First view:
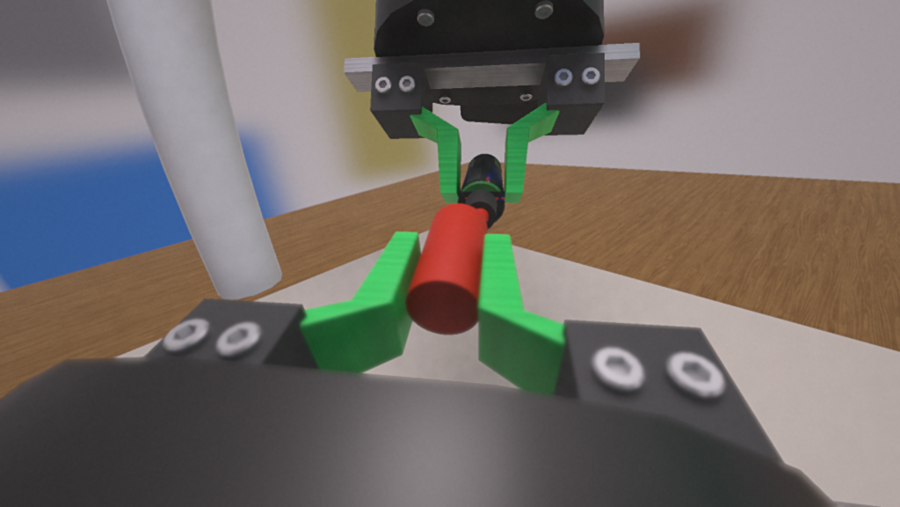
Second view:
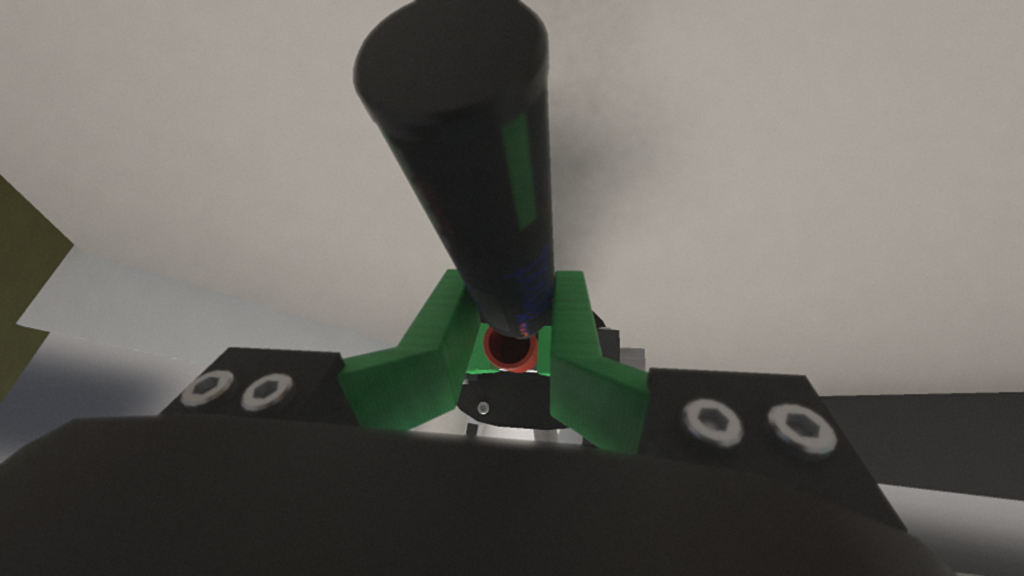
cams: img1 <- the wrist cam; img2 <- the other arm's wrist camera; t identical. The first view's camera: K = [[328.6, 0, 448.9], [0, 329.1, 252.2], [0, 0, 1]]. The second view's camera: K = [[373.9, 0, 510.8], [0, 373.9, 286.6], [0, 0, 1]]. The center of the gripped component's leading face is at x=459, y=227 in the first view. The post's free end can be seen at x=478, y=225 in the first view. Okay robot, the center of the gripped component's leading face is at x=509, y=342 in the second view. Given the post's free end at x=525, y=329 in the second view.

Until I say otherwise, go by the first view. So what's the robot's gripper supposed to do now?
Tilt the gripped component's tail end 10° nearer to the camera, pivoting on its leading end. Move the gripped component 5.2 mm to the right and 0.9 mm further from the camera. Then guide it straight on.
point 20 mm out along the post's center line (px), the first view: x=475, y=257
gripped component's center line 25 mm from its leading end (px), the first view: x=446, y=292
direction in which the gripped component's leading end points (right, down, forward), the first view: [0.13, -0.59, 0.80]
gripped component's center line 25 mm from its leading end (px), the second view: x=517, y=350
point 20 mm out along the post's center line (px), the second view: x=531, y=350
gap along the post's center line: 6.2 mm
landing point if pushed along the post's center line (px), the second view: x=506, y=335
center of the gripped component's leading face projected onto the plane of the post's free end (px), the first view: x=461, y=219

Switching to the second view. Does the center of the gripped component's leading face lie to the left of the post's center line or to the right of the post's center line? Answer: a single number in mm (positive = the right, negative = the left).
-5.2

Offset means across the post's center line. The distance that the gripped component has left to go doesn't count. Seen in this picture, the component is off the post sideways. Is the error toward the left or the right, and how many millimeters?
Toward the left, 5.2 mm

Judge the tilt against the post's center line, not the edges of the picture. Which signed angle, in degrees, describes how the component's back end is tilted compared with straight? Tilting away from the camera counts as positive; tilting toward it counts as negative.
+10°

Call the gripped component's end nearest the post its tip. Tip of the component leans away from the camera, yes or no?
No
